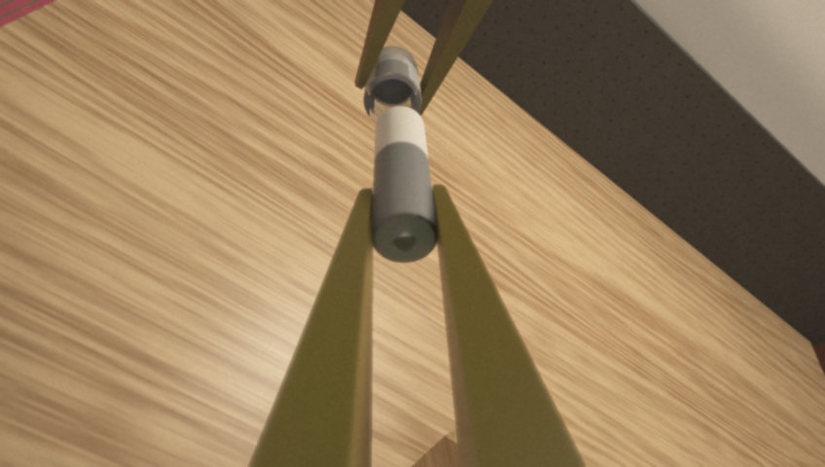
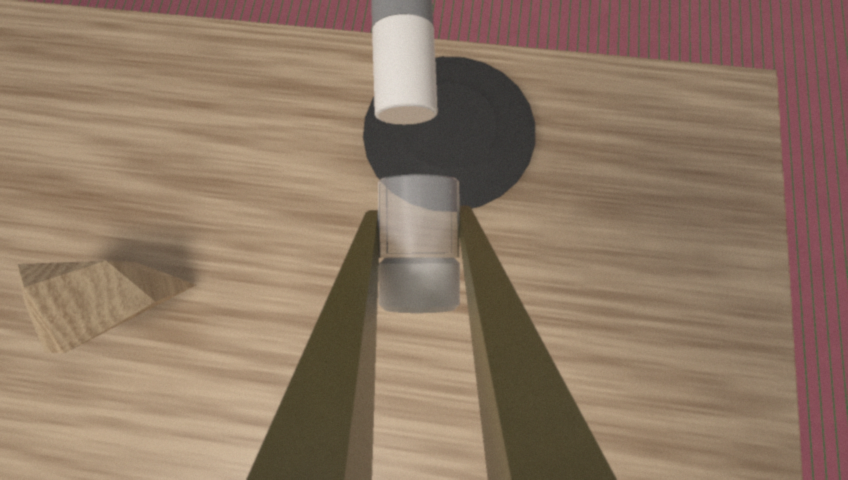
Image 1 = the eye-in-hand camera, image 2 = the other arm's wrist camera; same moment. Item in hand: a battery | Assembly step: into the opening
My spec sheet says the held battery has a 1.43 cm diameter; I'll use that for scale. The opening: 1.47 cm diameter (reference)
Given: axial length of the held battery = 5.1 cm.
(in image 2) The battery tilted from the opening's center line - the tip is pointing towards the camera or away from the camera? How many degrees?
Towards, 3°
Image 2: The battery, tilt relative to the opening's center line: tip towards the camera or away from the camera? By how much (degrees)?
Towards, 3°
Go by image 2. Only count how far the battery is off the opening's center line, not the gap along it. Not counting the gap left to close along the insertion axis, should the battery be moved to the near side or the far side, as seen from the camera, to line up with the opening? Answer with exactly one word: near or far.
near
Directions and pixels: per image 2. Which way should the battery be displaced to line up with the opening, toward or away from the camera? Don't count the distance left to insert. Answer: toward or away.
toward
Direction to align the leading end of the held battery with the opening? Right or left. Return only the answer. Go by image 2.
Right
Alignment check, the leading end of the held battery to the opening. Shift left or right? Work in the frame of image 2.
Right
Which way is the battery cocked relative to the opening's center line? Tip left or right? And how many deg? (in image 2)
Right, 2°
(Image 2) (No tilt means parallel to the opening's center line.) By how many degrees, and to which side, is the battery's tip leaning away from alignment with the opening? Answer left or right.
2 degrees, right
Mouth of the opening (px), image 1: [392, 101]
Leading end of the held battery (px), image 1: [399, 128]
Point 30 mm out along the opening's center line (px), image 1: [393, 145]
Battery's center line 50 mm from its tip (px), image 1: [404, 239]
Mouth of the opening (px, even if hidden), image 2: [418, 180]
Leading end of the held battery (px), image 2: [406, 115]
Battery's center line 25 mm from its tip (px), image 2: [402, 11]
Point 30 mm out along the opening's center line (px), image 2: [417, 50]
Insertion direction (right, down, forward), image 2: [0.01, 1.00, -0.04]
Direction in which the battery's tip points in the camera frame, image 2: [0.04, 1.00, -0.08]
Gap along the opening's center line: 15.2 mm
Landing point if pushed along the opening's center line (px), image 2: [406, 181]
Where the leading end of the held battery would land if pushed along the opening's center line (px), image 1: [399, 107]
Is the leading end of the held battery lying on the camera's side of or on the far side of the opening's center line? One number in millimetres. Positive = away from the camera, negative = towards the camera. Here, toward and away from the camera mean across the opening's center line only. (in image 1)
2.0
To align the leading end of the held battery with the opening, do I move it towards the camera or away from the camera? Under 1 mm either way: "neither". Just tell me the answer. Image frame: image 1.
Towards
